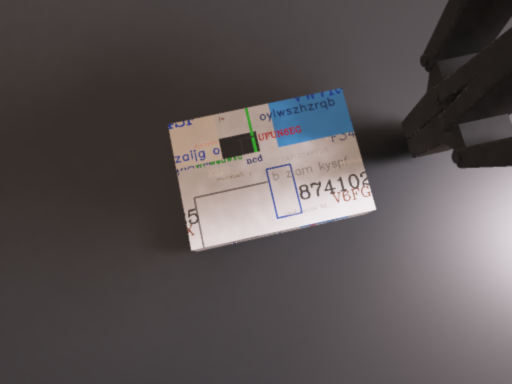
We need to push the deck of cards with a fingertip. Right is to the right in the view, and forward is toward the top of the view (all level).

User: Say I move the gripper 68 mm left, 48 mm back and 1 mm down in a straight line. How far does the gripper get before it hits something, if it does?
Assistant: About 30 mm
